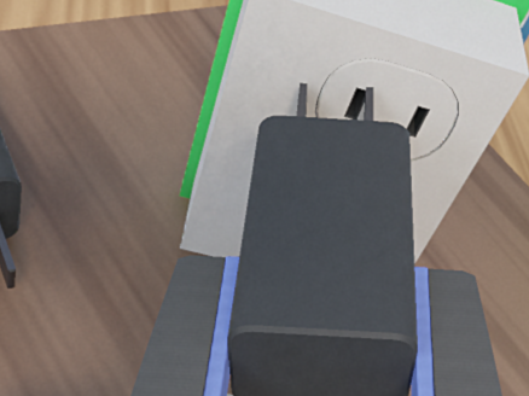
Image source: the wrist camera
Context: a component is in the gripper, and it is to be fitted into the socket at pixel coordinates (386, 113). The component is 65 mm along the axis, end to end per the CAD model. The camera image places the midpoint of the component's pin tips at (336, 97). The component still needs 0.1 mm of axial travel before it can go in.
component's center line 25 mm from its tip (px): (331, 184)
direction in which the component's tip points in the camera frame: [0.04, -0.76, 0.65]
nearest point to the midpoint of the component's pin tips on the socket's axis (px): (386, 113)
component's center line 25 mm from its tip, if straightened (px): (331, 184)
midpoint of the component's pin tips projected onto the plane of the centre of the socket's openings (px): (336, 96)
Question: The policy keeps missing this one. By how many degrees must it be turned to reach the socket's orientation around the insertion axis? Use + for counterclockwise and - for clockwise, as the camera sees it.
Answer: -16°
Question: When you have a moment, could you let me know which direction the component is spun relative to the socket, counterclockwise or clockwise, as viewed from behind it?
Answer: Counterclockwise
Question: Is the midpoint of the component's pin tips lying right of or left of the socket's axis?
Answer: left
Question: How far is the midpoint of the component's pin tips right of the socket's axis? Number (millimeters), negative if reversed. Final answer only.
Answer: -10.0
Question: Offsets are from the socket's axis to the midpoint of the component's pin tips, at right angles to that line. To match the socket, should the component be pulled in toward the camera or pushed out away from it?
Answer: Pushed out
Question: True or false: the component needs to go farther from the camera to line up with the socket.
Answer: True
